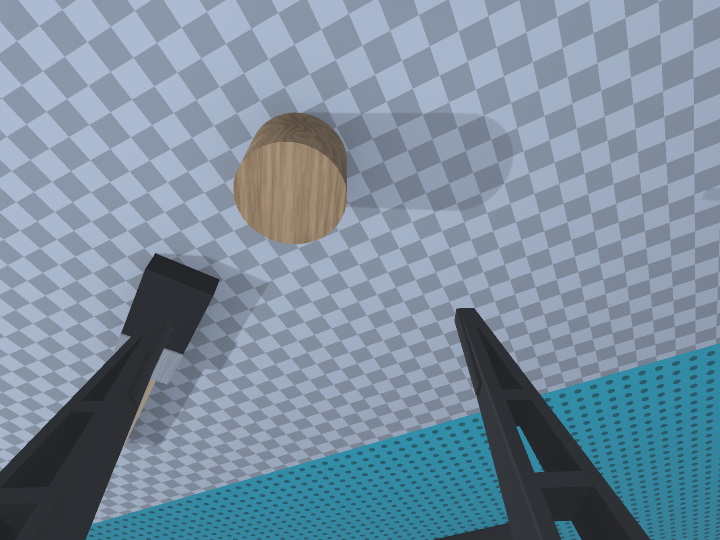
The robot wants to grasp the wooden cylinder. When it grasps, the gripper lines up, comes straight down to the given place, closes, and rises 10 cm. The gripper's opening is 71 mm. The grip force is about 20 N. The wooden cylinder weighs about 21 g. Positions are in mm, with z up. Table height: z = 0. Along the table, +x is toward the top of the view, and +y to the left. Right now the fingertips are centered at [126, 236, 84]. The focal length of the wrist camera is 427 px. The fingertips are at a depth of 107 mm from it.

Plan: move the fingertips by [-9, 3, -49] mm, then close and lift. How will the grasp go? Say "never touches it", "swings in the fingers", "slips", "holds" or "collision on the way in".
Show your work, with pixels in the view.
Open fingertips: [216, 245] and [416, 240]
Their height above the table: 35 mm
Way in: clear.
Between the pads: nothing. They close 5 mm short of it.
Answer: never touches it
